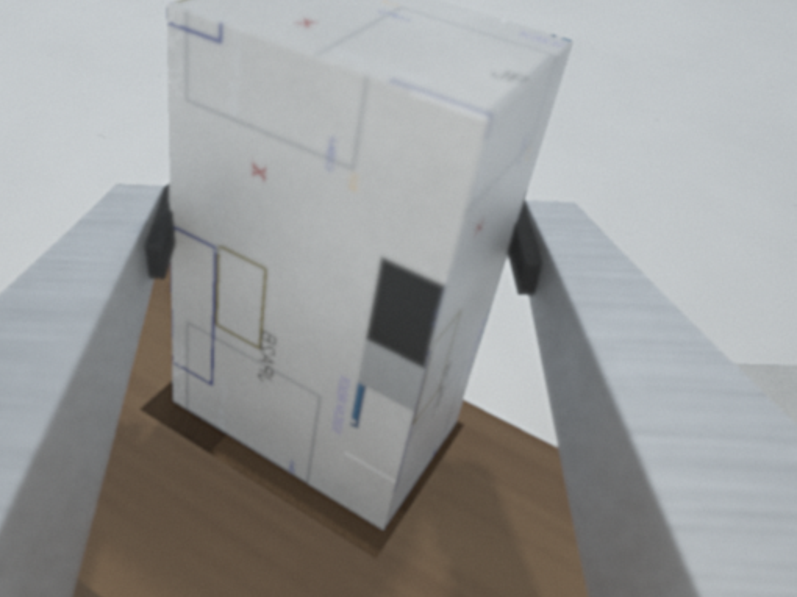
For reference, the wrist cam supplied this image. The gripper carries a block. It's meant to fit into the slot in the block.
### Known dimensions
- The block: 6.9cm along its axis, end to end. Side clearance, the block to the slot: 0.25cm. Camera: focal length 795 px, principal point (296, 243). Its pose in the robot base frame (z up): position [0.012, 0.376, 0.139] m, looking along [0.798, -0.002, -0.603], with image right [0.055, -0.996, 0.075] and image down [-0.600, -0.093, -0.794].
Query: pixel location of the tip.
(315, 411)
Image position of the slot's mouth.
(303, 417)
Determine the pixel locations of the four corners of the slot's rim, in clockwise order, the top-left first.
(139, 409), (249, 311), (464, 424), (376, 558)
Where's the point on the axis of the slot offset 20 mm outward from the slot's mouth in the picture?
(313, 330)
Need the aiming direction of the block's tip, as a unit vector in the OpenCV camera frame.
[-0.08, 0.79, 0.60]
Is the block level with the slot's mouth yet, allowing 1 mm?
yes
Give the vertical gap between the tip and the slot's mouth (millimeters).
0.6 mm
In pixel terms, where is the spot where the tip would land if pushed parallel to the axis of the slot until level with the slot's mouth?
(315, 413)
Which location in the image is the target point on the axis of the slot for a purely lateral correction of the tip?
(303, 414)
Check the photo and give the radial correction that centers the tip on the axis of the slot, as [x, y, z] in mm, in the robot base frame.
[-0.9, 2.0, 0.0]
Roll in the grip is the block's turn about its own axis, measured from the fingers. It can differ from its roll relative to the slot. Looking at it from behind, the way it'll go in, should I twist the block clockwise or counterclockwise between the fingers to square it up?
counterclockwise
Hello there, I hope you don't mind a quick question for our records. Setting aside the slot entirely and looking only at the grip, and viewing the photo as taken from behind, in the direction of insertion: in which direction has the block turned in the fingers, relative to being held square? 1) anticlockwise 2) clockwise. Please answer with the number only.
2
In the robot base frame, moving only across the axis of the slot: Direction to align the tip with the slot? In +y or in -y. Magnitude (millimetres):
+y, 2.0 mm
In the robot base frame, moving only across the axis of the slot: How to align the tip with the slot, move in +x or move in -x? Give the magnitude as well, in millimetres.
-x, 0.9 mm
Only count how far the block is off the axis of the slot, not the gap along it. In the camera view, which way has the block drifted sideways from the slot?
To the right
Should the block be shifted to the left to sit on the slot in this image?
Yes
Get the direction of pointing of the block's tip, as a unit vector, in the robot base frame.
[0.00, 0.01, -1.00]
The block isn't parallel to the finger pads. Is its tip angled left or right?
left
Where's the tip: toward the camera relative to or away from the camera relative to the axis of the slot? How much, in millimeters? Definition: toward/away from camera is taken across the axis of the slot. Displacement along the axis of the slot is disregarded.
away, 1.0 mm
